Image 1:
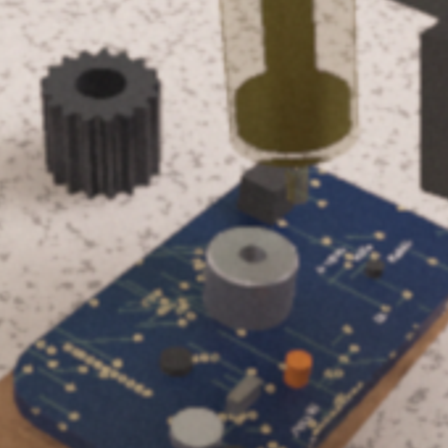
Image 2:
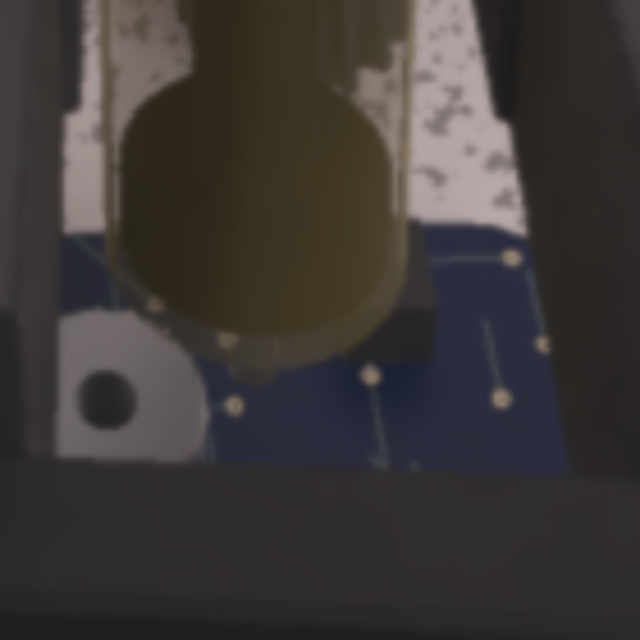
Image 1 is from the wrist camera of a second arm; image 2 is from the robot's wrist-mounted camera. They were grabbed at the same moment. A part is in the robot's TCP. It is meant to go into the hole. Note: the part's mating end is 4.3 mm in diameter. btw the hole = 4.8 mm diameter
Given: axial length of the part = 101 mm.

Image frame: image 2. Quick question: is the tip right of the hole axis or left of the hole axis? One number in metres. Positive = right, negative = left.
+0.011
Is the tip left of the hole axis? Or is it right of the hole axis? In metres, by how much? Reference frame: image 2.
Right, 0.011 m
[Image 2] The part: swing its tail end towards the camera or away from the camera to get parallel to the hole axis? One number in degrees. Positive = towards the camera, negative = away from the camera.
+11
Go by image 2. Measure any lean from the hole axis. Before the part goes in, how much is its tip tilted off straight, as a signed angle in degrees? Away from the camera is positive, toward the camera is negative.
-11°
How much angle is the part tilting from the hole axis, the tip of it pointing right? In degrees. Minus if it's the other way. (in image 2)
+1
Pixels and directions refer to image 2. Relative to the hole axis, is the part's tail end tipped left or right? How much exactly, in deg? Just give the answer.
Left, 1°
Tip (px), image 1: (298, 198)
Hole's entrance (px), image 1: (252, 254)
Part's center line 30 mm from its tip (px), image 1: (289, 36)
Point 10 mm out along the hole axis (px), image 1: (258, 207)
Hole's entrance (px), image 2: (106, 400)
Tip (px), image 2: (253, 367)
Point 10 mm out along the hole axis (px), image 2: (104, 326)
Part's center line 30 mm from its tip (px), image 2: (255, 52)
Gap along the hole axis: 0.006 m
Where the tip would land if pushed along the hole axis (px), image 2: (251, 411)
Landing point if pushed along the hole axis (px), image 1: (294, 226)
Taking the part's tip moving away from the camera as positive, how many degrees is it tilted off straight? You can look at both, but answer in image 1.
-5°
